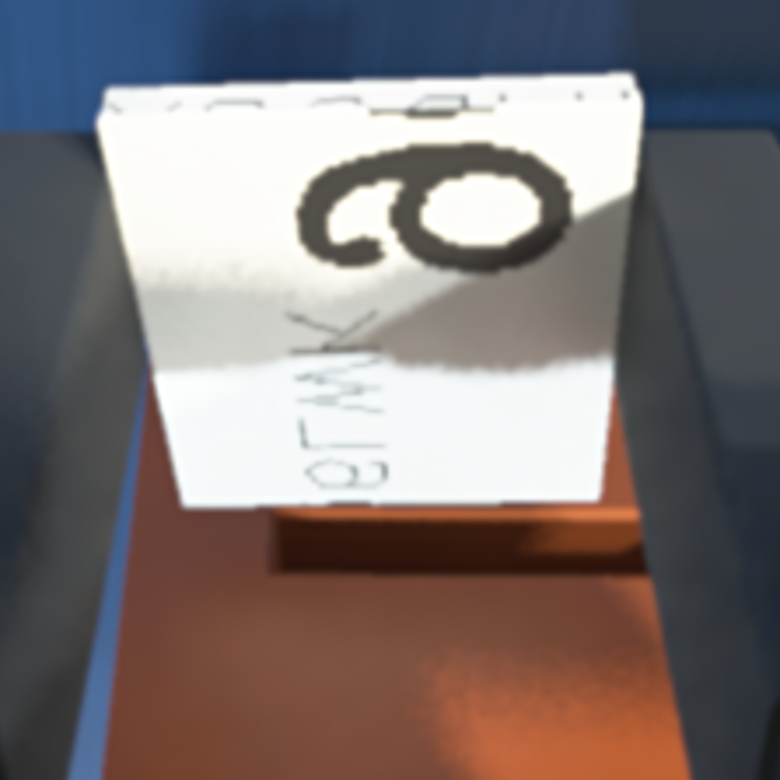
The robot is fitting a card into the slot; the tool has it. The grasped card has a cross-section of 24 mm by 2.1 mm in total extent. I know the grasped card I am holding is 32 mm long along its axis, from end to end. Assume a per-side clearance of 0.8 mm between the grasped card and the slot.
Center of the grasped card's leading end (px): (390, 488)
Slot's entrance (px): (482, 542)
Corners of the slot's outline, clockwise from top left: (276, 513), (686, 516), (694, 572), (273, 569)
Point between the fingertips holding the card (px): (377, 255)
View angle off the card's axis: 32 deg
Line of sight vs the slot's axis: 27 deg
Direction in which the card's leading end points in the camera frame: [0.05, 0.73, 0.69]
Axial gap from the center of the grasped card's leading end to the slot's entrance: 7 mm
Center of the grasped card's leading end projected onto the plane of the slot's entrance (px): (389, 546)
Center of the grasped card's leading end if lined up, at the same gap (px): (487, 484)
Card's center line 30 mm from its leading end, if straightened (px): (394, 153)

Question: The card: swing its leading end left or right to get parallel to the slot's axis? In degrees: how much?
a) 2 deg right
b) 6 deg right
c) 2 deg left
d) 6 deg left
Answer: c

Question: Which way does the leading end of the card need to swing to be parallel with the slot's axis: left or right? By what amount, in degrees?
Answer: Left, 2 deg

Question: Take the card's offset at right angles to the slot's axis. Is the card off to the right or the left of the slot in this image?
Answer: The left

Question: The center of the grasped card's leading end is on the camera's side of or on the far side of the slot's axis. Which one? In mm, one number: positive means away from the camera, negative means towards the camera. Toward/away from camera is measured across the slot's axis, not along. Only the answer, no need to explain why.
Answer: -1

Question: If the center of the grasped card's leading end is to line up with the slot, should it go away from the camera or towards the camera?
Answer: Away

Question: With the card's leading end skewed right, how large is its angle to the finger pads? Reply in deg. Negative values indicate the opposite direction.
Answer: +2
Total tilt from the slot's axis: 4 deg
